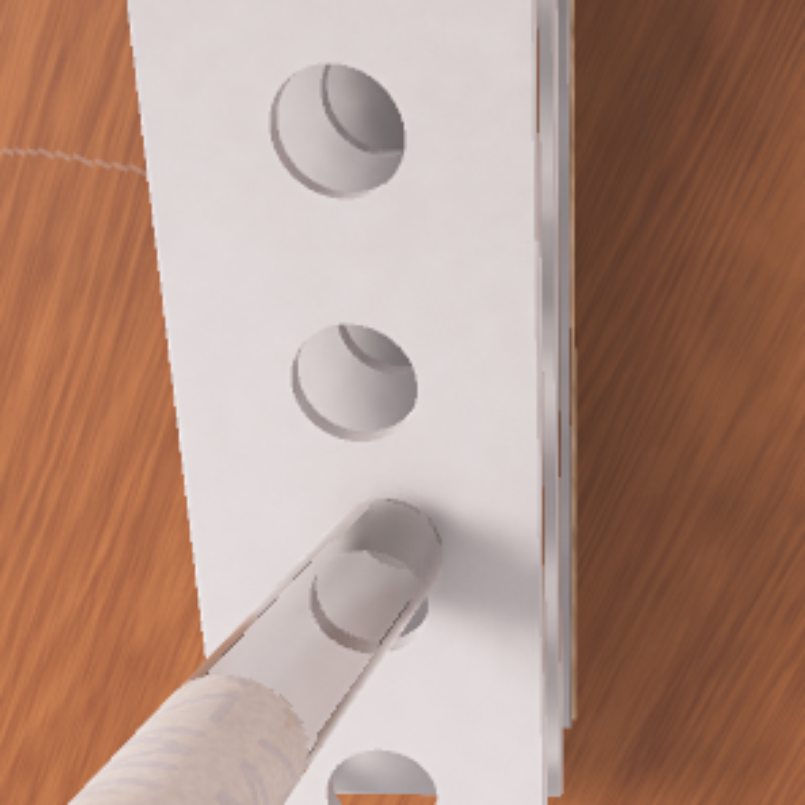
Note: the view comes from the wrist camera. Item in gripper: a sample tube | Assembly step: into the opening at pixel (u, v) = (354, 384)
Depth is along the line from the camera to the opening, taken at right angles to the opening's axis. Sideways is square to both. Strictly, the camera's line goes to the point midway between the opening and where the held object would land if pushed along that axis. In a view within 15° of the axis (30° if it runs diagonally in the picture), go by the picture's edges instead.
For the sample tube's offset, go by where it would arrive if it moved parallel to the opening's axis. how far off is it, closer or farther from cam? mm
farther, 15.8 mm
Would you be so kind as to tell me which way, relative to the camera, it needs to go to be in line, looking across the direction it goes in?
Toward the camera
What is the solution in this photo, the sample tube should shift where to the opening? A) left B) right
A
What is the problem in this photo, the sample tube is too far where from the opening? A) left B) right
B
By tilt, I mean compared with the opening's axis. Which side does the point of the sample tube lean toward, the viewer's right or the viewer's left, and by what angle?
The viewer's right, 7°
